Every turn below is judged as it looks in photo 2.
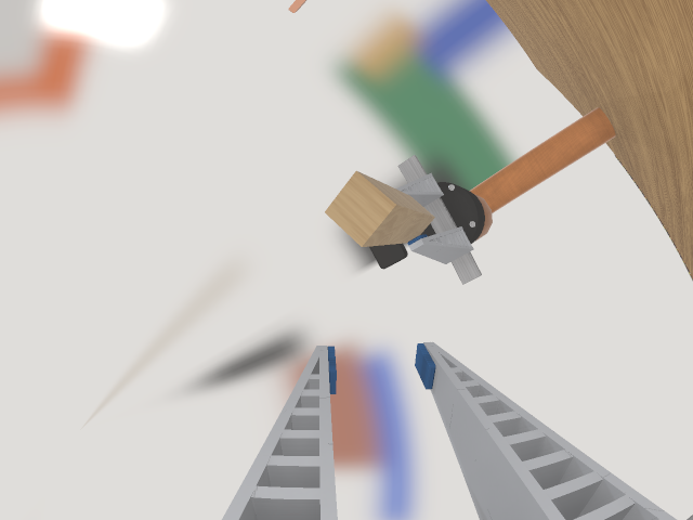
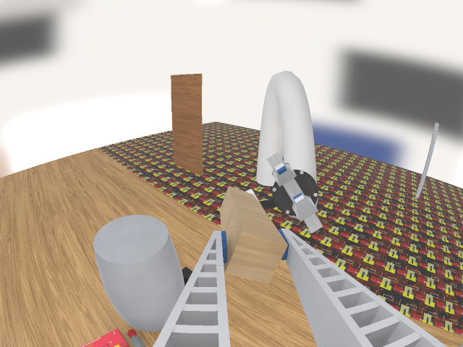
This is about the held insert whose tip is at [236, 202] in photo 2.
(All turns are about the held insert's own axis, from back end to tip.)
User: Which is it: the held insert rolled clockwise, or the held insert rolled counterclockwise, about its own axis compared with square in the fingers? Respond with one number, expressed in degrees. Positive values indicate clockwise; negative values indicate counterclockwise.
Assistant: 19.8
